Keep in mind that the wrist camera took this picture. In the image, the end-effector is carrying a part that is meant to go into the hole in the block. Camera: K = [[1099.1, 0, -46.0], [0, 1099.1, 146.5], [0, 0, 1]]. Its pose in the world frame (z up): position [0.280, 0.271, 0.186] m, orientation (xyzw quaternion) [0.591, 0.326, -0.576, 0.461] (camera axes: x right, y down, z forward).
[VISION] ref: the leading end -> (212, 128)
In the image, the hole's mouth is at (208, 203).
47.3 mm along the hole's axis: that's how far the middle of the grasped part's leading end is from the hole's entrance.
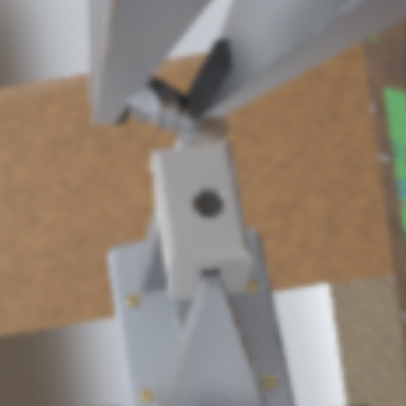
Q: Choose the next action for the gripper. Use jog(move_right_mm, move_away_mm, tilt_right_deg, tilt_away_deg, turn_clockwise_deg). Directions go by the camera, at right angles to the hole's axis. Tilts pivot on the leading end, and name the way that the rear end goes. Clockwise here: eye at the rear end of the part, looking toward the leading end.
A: jog(0.3, -0.6, 6, 19, 0)

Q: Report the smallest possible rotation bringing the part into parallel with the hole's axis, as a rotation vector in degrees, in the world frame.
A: [-11, -1, 17]

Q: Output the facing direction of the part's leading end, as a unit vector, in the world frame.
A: [-0.29, -0.93, -0.24]

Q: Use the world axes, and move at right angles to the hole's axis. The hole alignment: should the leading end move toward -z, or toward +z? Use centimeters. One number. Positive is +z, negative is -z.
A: -0.01
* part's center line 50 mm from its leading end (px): (178, 113)
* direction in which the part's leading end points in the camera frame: [0.33, 0.03, 0.94]
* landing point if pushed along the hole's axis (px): (207, 200)
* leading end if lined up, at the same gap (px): (214, 131)
